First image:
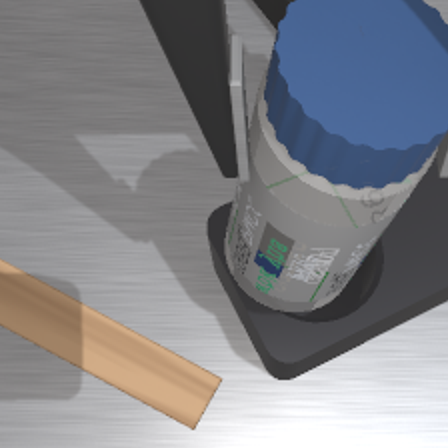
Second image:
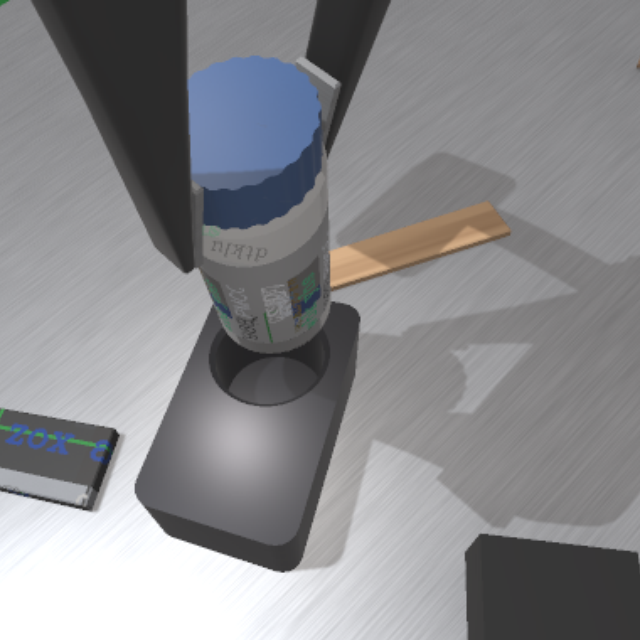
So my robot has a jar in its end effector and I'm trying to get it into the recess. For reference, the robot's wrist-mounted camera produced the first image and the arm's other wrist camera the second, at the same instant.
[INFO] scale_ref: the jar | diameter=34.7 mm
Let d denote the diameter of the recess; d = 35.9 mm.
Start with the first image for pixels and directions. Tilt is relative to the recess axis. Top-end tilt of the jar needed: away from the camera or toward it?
The top end needs tilting 7° toward the camera.

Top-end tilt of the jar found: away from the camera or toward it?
The top end is tilted 7° away from the camera.

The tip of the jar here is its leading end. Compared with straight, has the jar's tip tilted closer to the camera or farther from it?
Closer to the camera.

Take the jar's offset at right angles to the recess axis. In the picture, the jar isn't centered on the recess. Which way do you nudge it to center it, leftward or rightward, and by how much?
Rightward, 7.5 mm

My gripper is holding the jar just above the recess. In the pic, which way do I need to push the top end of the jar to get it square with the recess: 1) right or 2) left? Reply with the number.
2

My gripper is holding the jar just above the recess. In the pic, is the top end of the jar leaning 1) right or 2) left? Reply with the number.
1

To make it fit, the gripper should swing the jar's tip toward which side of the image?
Right

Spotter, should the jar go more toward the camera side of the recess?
No

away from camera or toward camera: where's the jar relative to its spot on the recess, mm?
toward camera, 5.8 mm
